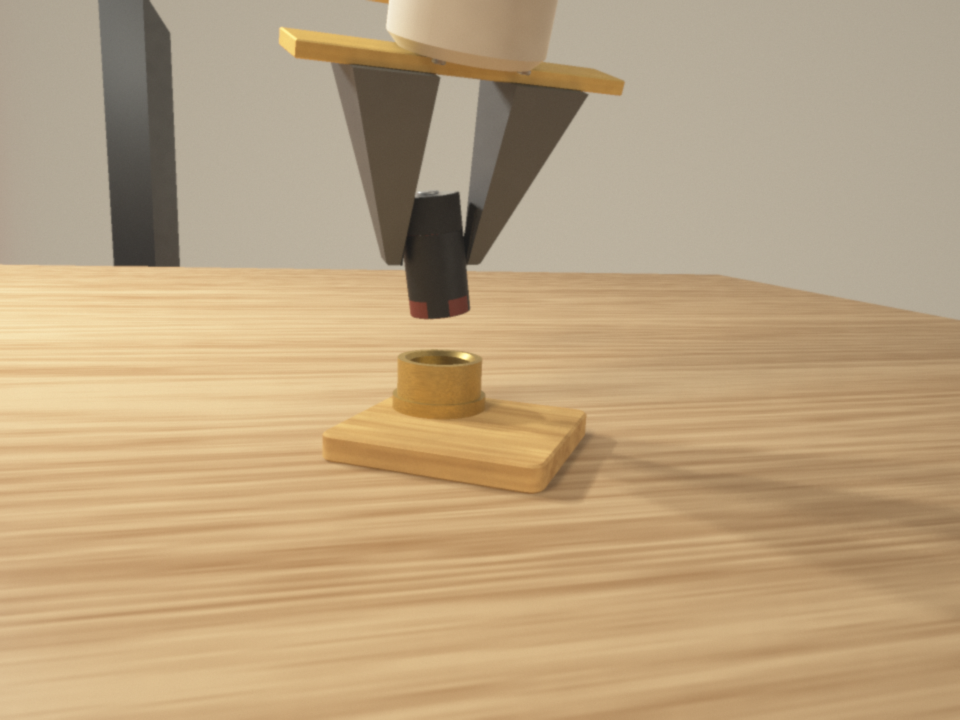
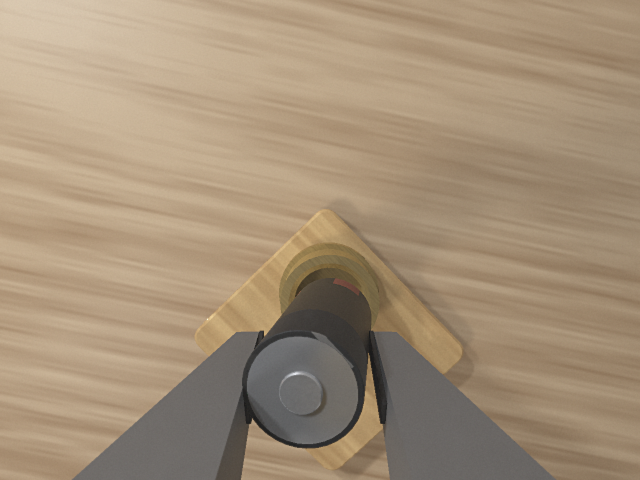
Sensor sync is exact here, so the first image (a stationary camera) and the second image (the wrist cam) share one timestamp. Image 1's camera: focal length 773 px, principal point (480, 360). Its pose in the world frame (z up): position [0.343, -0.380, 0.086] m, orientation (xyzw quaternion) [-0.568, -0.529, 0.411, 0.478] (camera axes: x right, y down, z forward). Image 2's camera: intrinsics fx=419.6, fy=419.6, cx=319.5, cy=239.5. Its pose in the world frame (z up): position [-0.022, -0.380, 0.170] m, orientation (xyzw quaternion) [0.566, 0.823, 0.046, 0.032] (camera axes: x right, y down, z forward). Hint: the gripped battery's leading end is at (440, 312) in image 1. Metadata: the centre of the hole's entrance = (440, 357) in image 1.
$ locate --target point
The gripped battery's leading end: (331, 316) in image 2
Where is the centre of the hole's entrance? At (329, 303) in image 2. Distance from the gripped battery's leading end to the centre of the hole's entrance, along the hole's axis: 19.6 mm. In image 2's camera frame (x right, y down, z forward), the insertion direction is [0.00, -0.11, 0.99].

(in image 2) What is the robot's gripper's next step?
Tilt the gripped battery's tail end 9° right, pivoting on its tip. Shift the gripped battery 1.0 mm toward the bottom of the picture. Then slide it straight in.
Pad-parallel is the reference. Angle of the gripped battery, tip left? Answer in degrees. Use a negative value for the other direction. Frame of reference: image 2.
-9
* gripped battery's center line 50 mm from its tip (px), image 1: (428, 194)
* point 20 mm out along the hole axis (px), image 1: (441, 311)
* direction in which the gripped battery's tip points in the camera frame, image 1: [0.09, 0.95, 0.28]
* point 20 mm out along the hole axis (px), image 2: (331, 320)
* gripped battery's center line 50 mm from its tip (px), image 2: (301, 391)
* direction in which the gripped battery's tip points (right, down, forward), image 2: [0.15, -0.13, 0.98]
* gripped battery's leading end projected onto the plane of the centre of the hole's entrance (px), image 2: (329, 301)
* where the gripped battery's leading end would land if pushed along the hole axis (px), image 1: (439, 357)
